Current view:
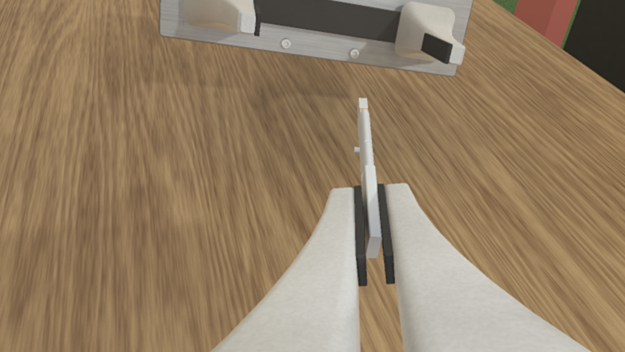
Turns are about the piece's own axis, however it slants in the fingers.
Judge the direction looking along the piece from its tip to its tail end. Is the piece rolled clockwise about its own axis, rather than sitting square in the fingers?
No

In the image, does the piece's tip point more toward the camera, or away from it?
Away

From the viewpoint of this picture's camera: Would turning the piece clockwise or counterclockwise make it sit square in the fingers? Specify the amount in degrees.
Counterclockwise, 9.5°
